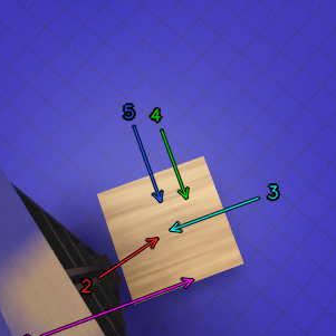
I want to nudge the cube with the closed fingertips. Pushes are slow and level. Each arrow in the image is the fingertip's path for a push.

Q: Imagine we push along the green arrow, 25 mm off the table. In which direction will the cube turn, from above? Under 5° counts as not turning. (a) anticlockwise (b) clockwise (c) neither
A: b
